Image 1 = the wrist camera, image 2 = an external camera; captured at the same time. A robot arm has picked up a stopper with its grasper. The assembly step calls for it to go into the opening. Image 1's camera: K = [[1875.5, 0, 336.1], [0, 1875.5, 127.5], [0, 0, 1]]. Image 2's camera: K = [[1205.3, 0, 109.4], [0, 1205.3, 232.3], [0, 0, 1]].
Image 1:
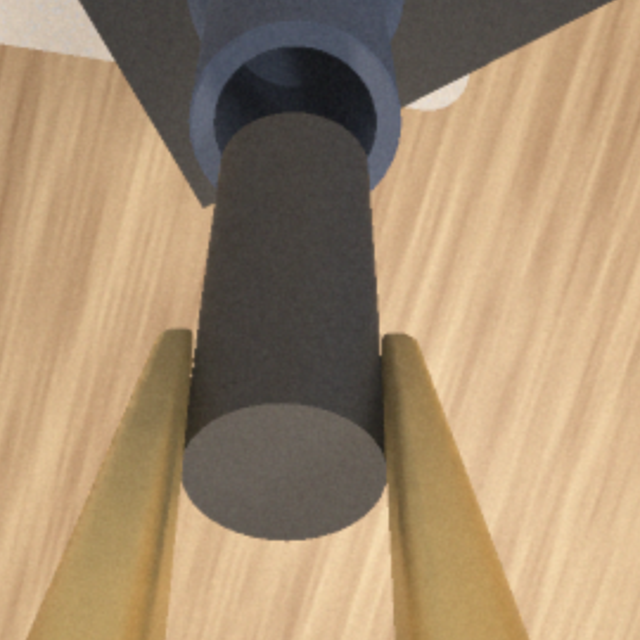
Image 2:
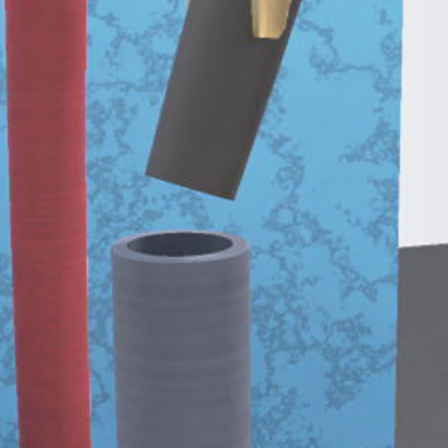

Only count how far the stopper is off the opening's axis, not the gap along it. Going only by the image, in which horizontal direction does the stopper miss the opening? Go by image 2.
Rightward
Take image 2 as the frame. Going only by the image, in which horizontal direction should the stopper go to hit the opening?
Leftward
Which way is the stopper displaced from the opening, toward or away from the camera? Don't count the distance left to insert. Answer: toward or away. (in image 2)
away
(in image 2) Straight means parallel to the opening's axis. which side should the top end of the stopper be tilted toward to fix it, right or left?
left
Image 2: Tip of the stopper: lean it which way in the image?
Right
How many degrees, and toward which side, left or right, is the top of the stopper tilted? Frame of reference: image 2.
18 degrees, right
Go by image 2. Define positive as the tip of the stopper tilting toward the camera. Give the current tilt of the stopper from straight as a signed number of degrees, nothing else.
9
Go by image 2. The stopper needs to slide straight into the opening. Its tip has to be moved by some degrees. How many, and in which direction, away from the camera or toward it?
9 degrees, away from the camera.
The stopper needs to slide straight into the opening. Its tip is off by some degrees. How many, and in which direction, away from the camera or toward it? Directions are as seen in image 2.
9 degrees, toward the camera.
